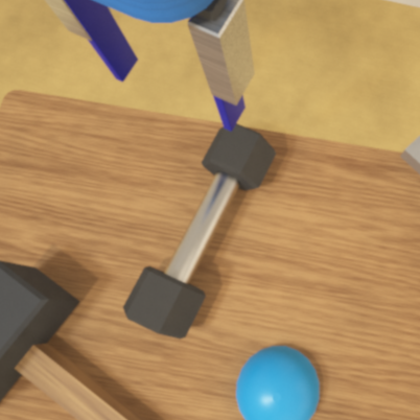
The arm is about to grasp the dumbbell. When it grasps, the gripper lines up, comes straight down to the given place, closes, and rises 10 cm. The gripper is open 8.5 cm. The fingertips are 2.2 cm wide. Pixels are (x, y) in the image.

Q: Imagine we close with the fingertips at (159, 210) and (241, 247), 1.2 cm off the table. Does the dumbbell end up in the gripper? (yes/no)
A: yes
